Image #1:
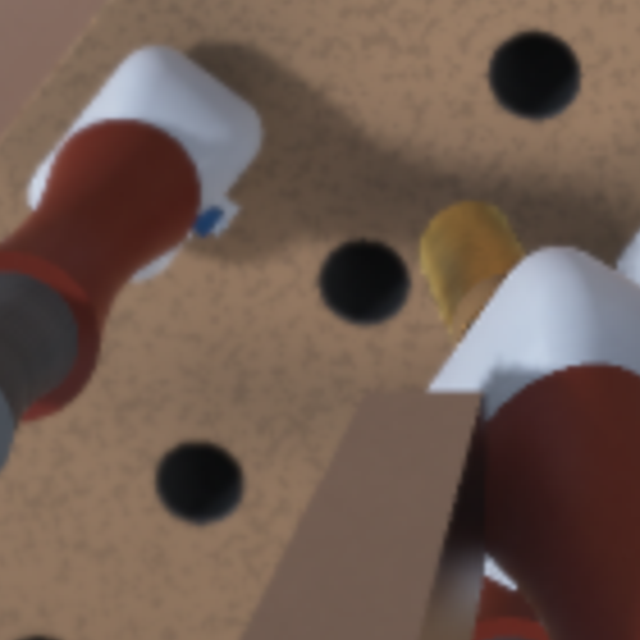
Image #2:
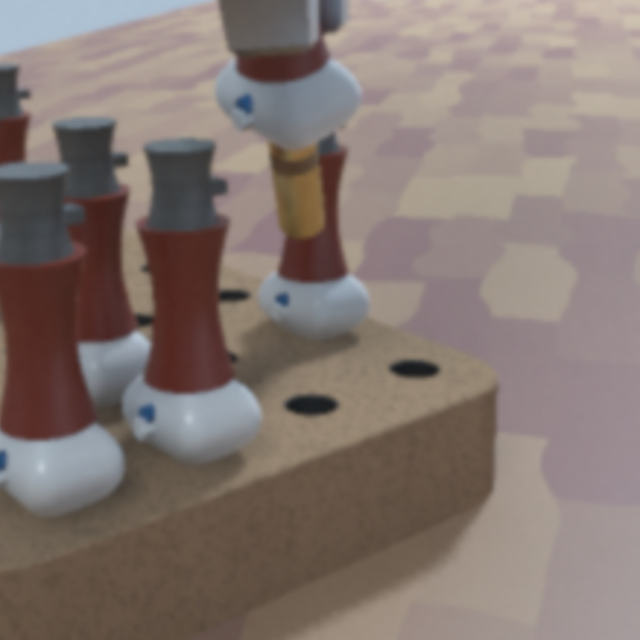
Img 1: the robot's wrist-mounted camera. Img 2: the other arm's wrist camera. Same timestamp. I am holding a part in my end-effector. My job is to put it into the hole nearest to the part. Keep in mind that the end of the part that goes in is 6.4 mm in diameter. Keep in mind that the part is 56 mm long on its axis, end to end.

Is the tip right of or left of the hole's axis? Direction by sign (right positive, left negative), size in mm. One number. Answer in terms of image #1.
-1.2

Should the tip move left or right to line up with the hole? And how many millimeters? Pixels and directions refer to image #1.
1.2 mm right

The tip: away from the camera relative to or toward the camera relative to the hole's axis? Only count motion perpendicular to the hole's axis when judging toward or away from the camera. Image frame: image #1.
Away

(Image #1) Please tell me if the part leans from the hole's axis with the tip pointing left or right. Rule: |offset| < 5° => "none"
Left

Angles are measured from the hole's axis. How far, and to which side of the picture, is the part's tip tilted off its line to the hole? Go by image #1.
21° to the left
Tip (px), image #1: (465, 243)
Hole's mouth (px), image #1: (534, 75)
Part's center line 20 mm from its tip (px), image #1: (544, 411)
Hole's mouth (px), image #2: (311, 404)
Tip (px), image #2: (301, 224)
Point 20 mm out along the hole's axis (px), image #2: (309, 269)
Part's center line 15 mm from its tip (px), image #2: (290, 131)
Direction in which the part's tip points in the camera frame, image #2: [0.14, 0.80, 0.58]
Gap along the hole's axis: 25.8 mm
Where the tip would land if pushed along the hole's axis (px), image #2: (304, 399)
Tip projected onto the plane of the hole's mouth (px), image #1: (514, 91)
